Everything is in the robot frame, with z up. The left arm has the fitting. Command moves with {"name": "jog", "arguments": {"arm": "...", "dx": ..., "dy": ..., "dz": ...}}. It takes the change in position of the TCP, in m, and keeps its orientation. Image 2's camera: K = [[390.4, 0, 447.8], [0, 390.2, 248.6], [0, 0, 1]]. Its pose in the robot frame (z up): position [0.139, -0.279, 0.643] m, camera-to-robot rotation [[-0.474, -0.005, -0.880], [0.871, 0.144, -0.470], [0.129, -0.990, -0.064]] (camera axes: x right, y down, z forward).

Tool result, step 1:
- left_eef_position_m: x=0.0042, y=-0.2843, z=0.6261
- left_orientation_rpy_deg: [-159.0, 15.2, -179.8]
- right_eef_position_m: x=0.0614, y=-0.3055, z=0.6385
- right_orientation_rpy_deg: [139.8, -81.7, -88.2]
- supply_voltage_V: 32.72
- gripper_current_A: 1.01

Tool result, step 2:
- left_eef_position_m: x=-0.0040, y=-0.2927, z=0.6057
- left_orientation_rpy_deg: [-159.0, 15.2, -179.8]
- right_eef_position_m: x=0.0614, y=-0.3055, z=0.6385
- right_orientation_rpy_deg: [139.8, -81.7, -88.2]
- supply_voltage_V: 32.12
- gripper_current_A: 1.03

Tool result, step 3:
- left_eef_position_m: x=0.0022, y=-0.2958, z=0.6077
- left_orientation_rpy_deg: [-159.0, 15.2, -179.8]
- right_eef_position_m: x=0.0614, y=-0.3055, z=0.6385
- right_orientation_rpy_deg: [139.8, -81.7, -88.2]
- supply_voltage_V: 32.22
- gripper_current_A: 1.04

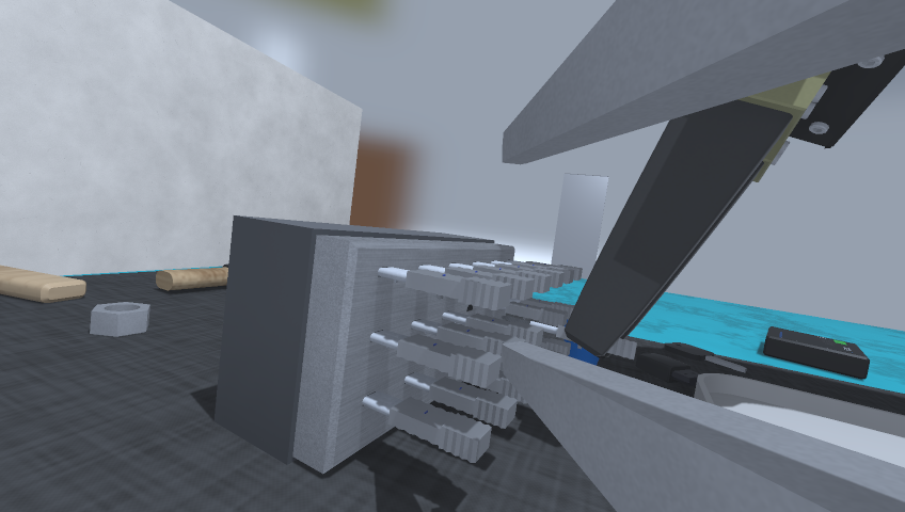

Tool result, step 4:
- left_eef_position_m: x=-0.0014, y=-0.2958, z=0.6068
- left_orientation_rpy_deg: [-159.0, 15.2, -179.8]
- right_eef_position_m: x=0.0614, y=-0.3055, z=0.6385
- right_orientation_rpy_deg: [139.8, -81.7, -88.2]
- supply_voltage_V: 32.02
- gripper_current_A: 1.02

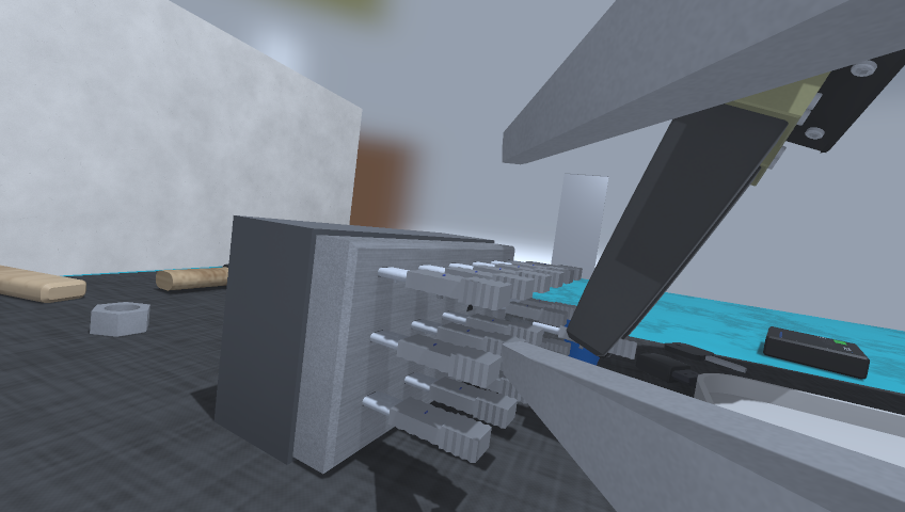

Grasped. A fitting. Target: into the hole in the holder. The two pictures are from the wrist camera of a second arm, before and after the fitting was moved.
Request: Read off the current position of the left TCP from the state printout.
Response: x=-0.0014, y=-0.2958, z=0.6068
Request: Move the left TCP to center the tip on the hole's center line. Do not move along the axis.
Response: {"name": "jog", "arguments": {"arm": "left", "dx": -0.0014, "dy": 0.0000, "dz": 0.0002}}
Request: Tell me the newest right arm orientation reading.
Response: [139.8, -81.7, -88.2]
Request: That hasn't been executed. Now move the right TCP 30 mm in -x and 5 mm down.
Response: {"name": "jog", "arguments": {"arm": "right", "dx": -0.0300, "dy": 0.0000, "dz": -0.0050}}
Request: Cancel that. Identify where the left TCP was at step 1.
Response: x=0.0042, y=-0.2843, z=0.6261
